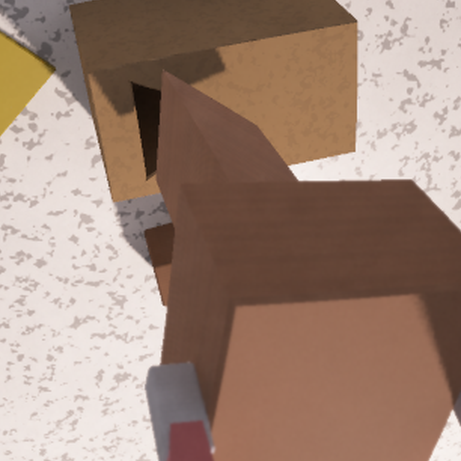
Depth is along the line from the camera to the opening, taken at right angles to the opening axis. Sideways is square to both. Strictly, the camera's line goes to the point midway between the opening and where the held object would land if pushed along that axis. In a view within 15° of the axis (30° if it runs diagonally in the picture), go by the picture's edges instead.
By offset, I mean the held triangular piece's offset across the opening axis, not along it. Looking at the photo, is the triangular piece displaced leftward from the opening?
No
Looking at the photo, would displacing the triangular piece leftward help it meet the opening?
Yes
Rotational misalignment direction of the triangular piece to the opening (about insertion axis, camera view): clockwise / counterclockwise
clockwise
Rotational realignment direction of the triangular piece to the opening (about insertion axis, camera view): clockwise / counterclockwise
counterclockwise
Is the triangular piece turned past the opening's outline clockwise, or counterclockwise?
clockwise
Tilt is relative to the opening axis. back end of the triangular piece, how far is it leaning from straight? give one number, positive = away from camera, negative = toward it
-7°
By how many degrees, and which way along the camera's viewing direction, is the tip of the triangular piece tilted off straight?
7° away from the camera
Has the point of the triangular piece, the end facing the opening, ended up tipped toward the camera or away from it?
Away from it
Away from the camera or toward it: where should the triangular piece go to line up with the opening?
Away from it
